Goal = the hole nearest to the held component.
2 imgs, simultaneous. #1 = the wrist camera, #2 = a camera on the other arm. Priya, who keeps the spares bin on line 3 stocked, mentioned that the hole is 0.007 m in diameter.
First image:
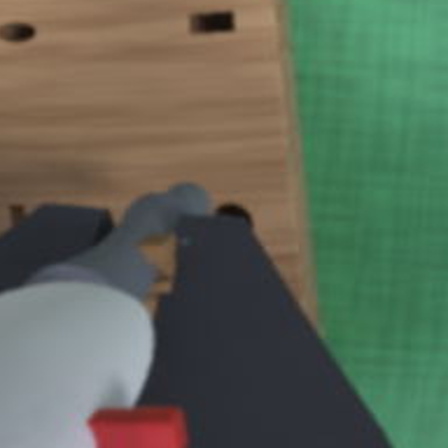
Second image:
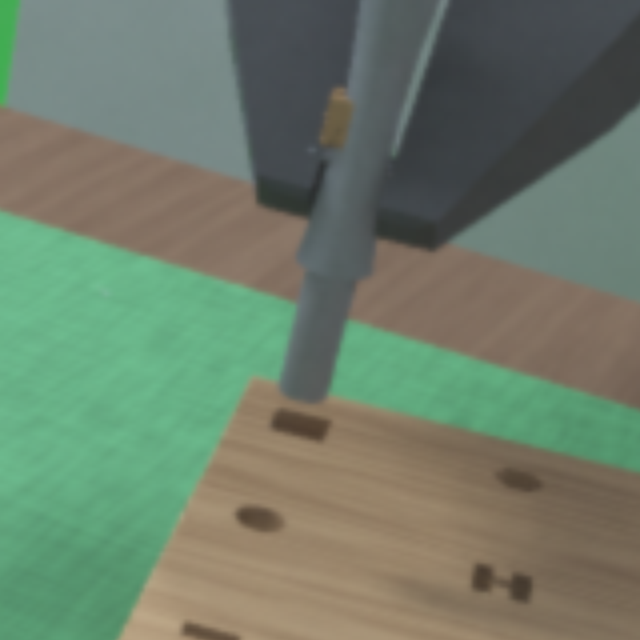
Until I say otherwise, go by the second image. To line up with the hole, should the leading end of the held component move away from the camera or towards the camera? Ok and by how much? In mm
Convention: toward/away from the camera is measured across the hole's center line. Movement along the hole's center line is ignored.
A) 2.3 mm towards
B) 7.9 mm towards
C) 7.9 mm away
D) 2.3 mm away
C
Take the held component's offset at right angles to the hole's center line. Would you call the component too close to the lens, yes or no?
Yes
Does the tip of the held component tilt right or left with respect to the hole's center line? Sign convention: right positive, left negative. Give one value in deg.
0.0
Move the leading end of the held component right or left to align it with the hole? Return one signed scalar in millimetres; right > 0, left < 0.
-1.3
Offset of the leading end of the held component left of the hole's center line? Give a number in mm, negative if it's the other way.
-1.3
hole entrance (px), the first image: [231, 224]
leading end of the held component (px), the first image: [187, 204]
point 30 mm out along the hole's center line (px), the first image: [198, 273]
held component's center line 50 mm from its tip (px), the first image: [76, 315]
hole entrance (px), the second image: [260, 518]
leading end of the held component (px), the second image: [302, 392]
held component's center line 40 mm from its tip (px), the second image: [383, 67]
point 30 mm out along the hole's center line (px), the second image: [311, 310]
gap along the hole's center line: 22.4 mm
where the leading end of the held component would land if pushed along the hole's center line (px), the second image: [263, 548]
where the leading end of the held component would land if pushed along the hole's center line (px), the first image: [214, 177]
